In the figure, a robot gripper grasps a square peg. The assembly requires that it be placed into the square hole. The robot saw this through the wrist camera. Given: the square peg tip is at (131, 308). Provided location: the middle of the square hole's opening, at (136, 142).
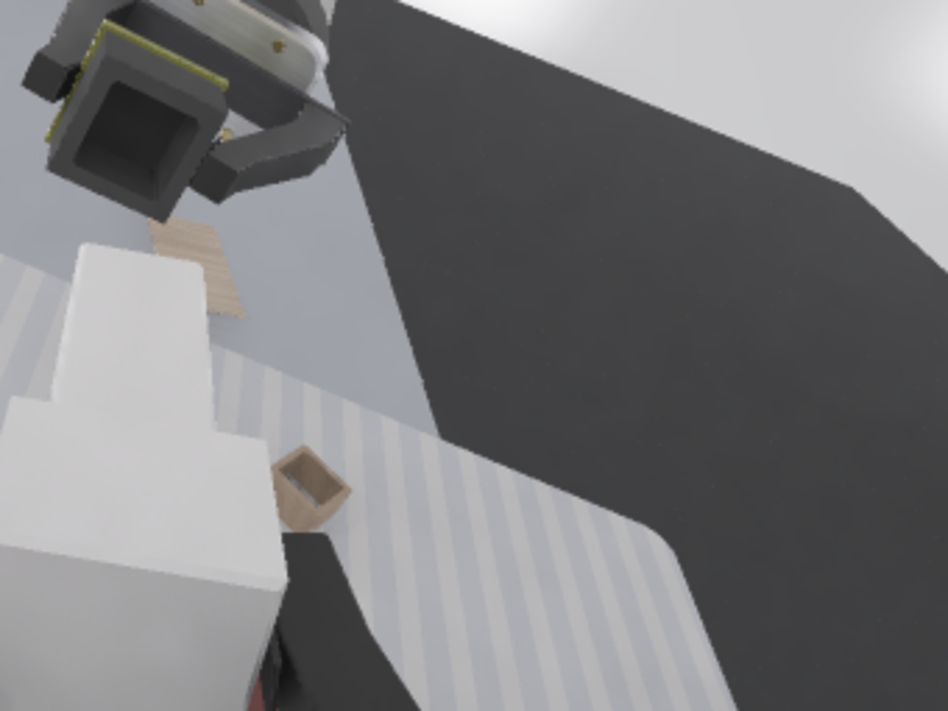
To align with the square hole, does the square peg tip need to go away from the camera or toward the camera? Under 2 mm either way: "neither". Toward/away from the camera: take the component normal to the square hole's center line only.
Toward

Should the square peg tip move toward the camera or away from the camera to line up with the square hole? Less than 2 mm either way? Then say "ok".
Toward

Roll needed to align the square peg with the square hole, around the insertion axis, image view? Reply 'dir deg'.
cw 16.6

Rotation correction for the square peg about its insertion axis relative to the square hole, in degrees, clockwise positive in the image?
+16.6

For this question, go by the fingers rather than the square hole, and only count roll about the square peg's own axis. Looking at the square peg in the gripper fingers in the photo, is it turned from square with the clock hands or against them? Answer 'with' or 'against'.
with

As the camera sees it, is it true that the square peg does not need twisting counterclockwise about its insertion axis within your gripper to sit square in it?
No

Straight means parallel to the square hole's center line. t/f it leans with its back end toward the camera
true

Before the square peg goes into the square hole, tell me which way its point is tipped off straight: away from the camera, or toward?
Away

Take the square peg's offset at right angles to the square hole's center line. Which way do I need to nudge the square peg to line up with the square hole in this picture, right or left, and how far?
Right, 2.5 mm

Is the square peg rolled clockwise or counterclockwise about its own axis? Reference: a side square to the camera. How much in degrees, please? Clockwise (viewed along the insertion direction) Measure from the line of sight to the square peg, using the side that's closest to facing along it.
Clockwise, 6.9°

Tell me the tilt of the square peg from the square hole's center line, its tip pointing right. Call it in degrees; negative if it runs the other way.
2.5

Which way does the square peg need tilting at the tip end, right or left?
Left
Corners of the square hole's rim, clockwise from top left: (114, 78), (203, 122), (157, 203), (70, 163)
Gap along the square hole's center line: 67.4 mm
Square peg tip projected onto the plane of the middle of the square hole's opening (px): (128, 180)
